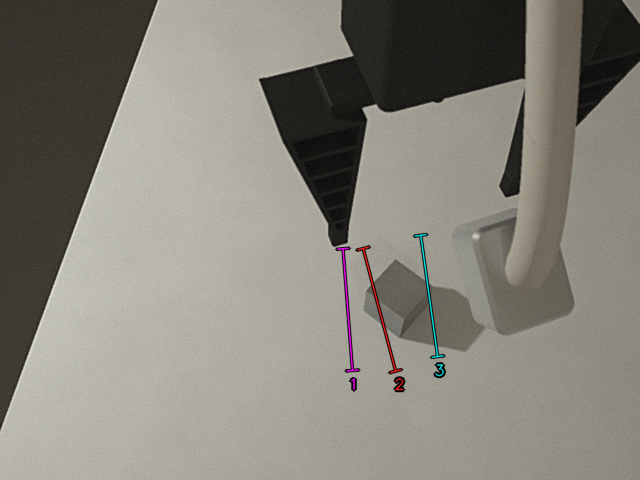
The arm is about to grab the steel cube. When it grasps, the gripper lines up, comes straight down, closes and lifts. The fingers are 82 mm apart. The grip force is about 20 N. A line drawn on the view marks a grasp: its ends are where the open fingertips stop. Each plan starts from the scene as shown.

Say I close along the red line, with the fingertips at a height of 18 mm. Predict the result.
A finger catches its edge, and pushes it aside.

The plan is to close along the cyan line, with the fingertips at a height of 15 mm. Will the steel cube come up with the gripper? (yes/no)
no
